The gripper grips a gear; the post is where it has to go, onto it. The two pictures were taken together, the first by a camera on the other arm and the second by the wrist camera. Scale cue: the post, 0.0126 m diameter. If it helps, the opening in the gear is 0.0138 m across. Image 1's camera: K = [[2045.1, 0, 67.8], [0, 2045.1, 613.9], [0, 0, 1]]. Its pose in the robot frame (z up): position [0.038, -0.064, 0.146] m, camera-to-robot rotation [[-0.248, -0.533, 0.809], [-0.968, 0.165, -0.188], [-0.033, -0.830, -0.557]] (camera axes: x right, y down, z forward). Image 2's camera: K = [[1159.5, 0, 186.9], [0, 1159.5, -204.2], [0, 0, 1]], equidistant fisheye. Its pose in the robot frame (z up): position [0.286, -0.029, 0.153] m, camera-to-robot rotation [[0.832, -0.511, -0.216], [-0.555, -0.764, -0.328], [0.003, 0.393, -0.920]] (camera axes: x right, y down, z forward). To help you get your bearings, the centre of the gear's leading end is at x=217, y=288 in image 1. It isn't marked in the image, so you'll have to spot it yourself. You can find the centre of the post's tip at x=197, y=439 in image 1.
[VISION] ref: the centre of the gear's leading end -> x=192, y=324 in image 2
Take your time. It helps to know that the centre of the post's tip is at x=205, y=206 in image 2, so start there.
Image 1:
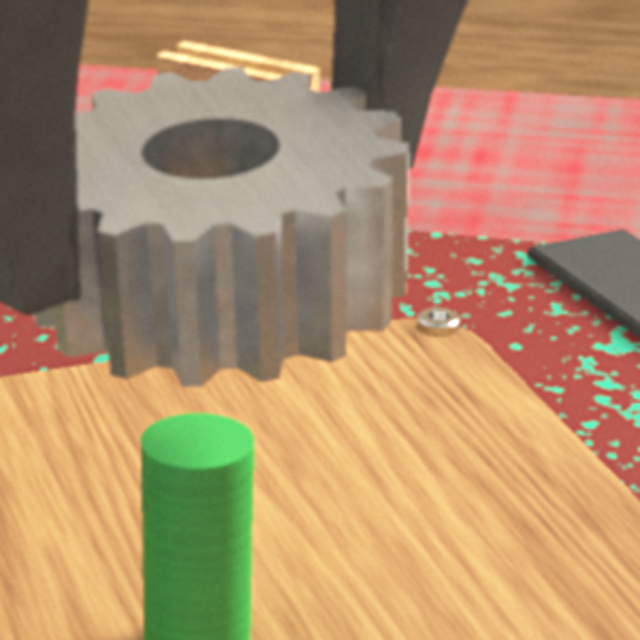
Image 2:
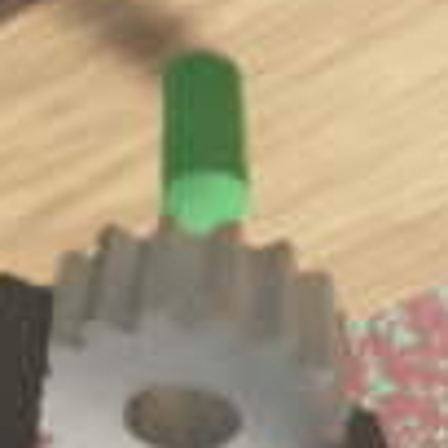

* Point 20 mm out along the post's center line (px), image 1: x=197, y=272
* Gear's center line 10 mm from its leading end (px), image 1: x=212, y=200
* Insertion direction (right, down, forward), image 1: [0.03, 0.83, 0.56]
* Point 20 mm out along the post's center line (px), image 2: x=208, y=314
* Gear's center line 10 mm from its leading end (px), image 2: x=185, y=384
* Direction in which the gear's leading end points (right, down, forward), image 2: [0.08, -0.37, 0.93]
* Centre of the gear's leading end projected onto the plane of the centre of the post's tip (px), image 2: x=191, y=220
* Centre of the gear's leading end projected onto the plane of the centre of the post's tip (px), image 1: x=215, y=451
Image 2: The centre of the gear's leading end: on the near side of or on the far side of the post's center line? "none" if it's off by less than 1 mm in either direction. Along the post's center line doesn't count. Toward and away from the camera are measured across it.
Far side
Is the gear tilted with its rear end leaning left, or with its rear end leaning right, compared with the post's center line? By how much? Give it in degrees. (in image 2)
Left, 5°
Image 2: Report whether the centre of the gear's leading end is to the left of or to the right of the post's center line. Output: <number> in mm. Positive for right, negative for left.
-2.0
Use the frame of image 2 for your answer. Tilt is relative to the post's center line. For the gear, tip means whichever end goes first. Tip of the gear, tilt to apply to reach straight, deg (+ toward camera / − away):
2°
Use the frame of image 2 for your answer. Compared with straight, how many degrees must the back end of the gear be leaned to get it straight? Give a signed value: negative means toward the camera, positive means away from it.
+2°
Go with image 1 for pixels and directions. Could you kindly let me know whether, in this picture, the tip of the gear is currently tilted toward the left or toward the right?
The tip is tilted toward the right.
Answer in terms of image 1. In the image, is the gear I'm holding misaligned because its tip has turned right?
Yes
